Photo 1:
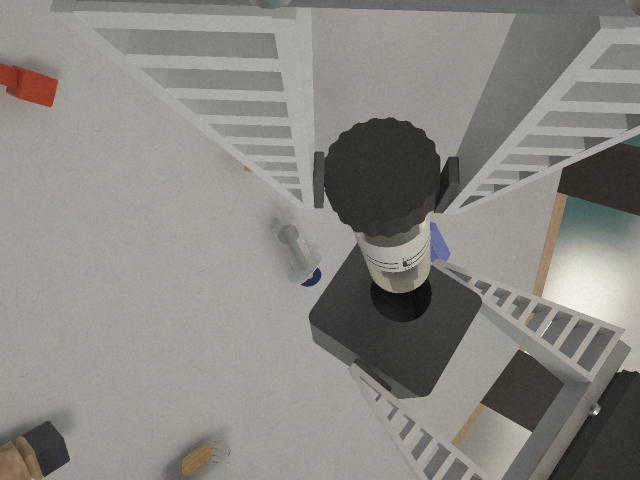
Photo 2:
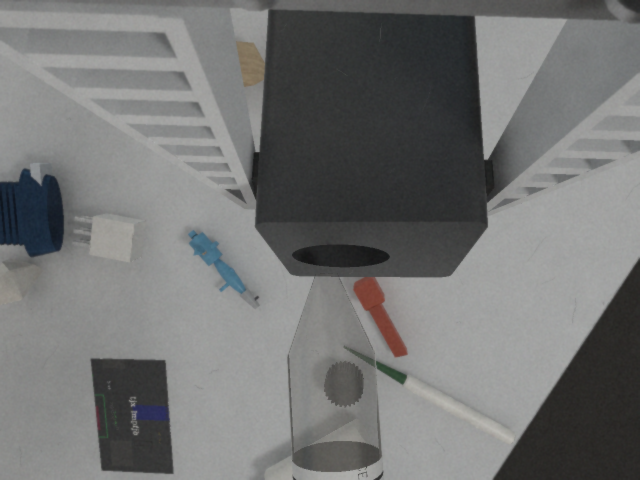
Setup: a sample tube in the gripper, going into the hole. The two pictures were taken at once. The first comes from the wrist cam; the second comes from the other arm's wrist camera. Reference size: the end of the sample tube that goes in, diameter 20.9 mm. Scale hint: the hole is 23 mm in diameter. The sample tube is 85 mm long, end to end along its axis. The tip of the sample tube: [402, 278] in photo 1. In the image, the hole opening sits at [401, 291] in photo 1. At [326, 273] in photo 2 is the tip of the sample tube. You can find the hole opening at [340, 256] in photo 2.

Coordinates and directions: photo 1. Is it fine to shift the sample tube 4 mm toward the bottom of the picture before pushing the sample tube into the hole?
Not yet. Tilt the sample tube's tail end 11° to the right and 3° toward the bottom of the picture, pivoting on its tip. Then make that move, and slide it straight in.
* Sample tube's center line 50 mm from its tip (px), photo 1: [392, 228]
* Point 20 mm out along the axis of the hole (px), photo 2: [339, 343]
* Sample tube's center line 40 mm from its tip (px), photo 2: [336, 445]
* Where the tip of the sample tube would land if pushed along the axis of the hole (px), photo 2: [326, 258]
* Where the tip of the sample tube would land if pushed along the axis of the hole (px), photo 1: [401, 281]

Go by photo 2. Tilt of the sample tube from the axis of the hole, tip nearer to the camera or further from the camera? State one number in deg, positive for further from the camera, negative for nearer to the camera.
-11

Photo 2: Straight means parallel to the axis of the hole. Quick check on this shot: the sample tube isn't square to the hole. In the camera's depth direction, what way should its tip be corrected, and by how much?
Away from the camera, 11°
